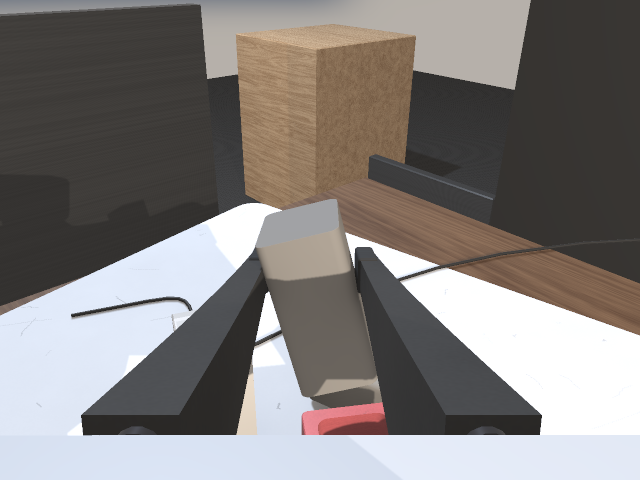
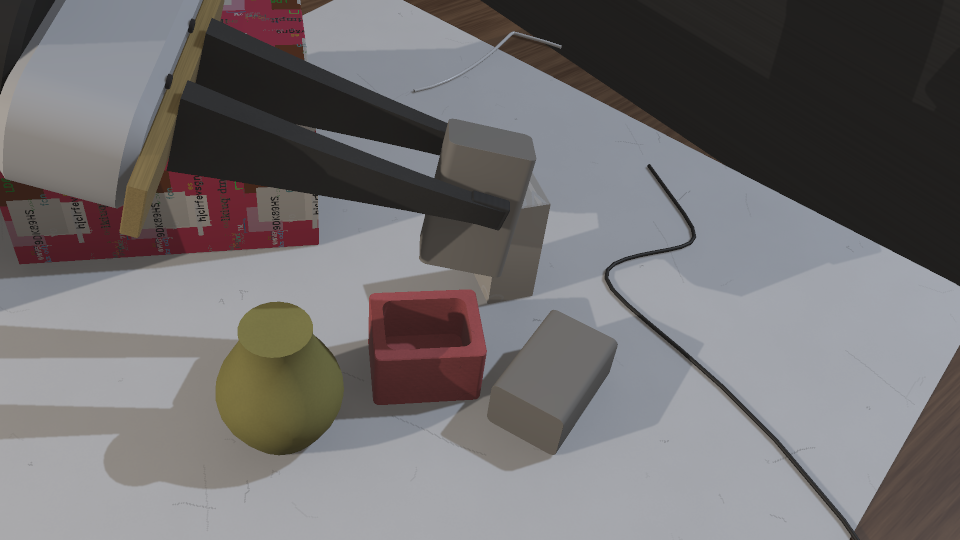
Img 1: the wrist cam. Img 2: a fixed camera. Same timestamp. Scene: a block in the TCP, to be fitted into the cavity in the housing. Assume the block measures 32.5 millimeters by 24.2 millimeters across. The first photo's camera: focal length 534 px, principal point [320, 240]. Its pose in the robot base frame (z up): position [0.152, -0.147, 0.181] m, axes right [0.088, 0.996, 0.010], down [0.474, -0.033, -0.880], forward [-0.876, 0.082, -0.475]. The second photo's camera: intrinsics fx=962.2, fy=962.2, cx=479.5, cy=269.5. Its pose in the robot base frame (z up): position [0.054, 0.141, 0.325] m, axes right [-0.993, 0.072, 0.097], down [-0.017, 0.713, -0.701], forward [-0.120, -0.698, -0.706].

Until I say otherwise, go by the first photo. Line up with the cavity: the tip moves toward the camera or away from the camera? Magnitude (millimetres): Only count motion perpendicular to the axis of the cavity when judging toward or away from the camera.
Toward, 9.8 mm
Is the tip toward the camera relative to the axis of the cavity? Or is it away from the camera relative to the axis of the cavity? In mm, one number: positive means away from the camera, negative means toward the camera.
+9.8
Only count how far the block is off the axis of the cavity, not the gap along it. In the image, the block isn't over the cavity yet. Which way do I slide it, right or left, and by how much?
Right, 9.7 mm
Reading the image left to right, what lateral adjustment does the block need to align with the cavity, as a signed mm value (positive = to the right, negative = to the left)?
+9.7 mm
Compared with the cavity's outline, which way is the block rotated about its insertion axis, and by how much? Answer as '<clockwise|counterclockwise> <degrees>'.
clockwise 9
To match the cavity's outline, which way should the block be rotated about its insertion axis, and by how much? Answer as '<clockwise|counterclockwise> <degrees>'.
counterclockwise 9
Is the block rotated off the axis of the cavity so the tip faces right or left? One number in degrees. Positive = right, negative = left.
+16
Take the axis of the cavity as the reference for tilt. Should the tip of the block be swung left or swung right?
It should be swung left.
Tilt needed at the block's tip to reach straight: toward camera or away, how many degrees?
Away, 7°
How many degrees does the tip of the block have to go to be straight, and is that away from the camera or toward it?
7°, away from the camera
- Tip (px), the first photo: [338, 361]
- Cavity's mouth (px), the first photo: [362, 454]
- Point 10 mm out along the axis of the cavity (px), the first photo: [363, 433]
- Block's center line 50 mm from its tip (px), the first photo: [299, 222]
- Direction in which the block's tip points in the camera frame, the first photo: [0.25, 0.91, 0.33]
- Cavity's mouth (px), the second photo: [427, 323]
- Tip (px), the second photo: [460, 255]
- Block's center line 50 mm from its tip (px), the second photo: [491, 140]
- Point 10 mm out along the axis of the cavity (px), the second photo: [428, 306]
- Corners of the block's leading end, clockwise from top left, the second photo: [419, 232], [498, 248], [501, 278], [418, 262]
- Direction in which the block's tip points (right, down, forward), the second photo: [-0.24, 0.84, 0.49]
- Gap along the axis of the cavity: 31.7 mm
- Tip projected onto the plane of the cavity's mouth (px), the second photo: [453, 309]
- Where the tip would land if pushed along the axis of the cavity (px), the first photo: [336, 429]
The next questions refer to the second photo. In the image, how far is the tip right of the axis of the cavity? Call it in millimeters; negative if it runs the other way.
+10.4
